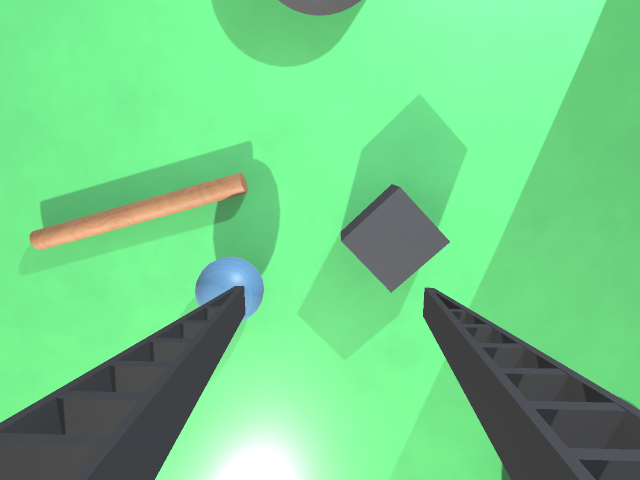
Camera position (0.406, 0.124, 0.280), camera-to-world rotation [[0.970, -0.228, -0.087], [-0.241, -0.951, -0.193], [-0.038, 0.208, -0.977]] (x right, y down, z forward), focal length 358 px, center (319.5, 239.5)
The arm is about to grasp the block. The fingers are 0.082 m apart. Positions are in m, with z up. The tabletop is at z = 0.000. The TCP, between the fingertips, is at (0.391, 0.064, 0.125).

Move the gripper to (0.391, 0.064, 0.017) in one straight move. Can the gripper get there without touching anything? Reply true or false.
false

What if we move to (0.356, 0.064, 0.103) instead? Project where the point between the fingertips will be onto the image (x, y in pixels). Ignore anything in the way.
(267, 300)

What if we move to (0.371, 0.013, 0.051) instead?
(323, 335)

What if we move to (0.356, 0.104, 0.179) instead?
(186, 272)

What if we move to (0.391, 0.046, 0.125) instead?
(342, 337)

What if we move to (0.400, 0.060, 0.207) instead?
(375, 443)

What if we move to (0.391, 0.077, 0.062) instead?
(329, 245)

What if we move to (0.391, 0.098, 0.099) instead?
(318, 221)

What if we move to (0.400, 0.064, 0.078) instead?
(347, 267)
